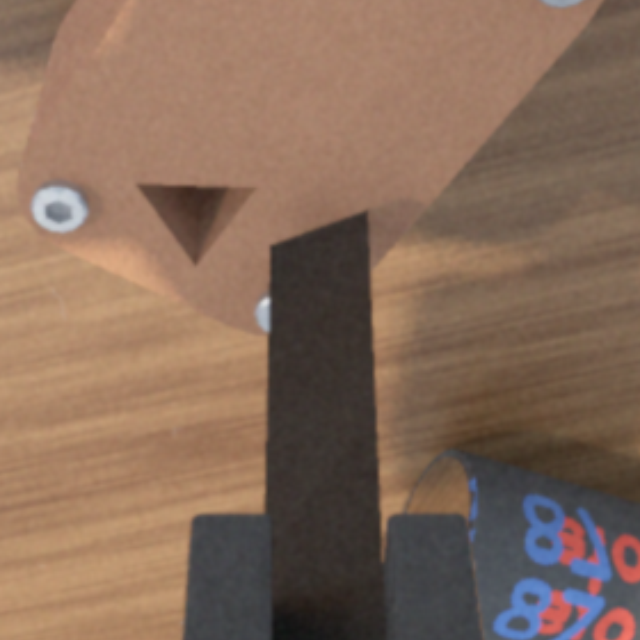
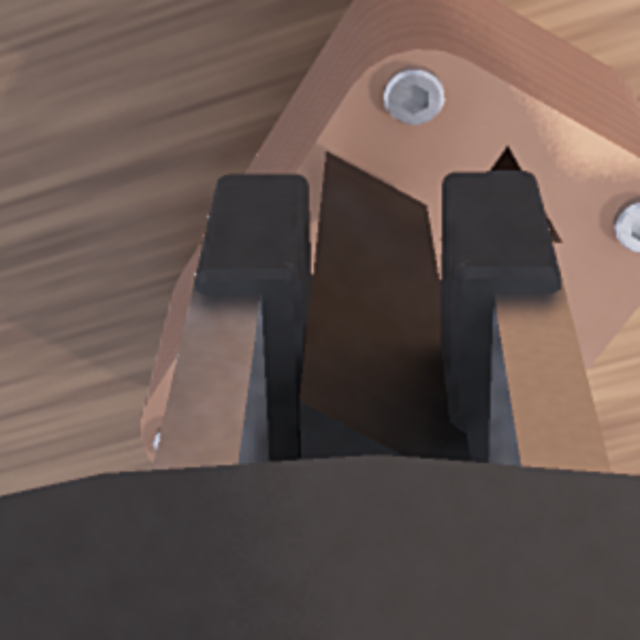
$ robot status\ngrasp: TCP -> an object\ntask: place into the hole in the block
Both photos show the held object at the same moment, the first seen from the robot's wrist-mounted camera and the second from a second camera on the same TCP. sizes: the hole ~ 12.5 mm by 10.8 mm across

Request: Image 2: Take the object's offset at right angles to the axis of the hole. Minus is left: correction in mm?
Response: 14 mm
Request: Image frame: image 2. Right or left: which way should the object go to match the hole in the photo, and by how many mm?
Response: Right, 14 mm
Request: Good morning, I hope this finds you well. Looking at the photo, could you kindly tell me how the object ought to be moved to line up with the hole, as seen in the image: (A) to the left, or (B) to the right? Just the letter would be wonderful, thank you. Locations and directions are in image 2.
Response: B
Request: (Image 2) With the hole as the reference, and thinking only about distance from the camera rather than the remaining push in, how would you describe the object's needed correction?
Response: Further from the camera
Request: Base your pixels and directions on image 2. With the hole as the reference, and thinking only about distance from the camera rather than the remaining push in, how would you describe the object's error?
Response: Closer to the camera than the target
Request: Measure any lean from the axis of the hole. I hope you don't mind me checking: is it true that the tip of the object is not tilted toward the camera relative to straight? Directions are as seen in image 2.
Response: Yes
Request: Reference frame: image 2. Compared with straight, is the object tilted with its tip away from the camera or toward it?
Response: It's tilted with its tip away from the camera.
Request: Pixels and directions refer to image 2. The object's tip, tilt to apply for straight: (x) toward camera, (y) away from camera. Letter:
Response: x
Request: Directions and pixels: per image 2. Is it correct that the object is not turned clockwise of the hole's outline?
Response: Yes
